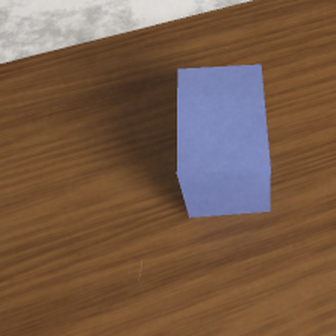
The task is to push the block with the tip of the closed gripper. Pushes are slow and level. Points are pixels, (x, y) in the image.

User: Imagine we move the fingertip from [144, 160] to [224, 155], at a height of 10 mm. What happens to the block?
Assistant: It slides along with almost no turn.
